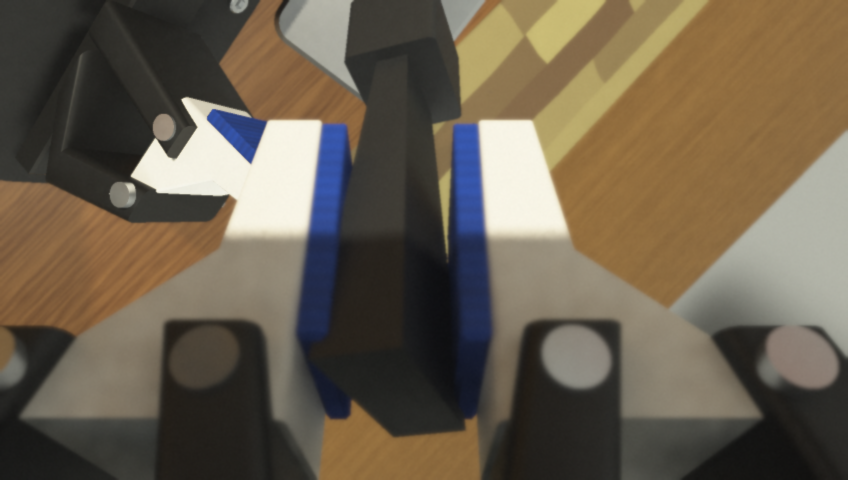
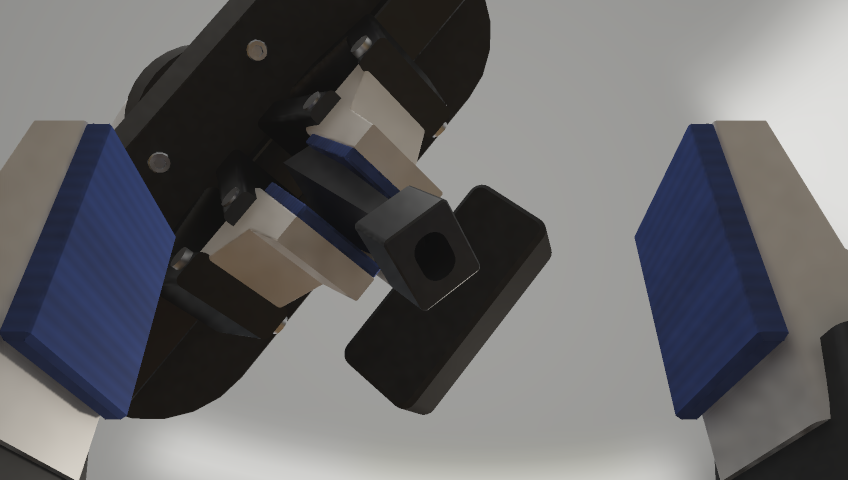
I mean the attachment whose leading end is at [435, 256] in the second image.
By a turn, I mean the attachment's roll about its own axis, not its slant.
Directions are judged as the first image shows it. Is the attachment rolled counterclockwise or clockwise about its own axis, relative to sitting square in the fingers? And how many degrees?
17 degrees counterclockwise
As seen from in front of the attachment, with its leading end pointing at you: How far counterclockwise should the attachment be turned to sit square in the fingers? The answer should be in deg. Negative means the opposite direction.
17
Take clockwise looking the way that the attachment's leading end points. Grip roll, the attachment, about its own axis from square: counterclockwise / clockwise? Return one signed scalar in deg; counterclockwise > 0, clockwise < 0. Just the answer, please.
17
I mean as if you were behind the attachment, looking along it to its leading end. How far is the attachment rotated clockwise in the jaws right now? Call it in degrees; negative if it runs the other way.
-17
